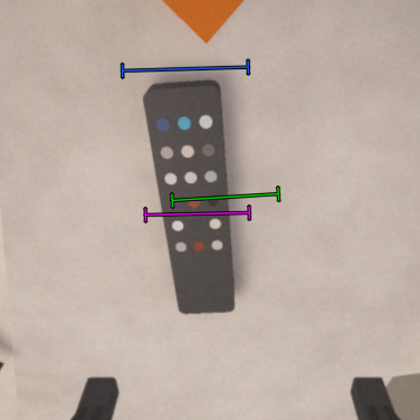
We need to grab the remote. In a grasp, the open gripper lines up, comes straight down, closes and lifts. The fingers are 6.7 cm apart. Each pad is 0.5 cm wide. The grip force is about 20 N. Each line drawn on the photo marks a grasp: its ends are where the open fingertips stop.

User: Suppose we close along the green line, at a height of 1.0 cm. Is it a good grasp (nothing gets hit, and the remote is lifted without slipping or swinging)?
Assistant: No
